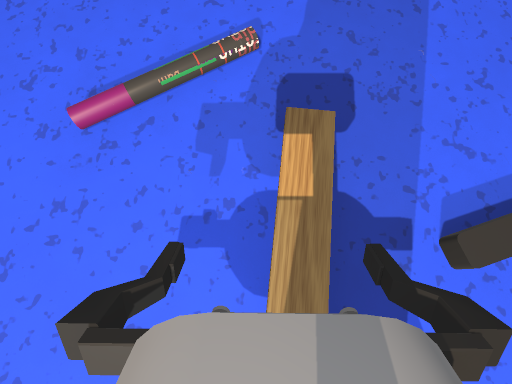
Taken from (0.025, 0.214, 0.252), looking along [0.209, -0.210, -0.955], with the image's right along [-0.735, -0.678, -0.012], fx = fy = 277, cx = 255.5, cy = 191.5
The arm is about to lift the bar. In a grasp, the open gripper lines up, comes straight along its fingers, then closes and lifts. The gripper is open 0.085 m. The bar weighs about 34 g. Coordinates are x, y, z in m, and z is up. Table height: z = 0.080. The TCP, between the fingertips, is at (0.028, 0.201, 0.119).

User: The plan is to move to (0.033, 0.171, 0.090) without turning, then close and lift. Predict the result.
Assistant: It's held firmly, and lifts cleanly.

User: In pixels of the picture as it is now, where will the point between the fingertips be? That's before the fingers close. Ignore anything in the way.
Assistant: (297, 212)

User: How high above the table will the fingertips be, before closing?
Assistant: 0.010 m
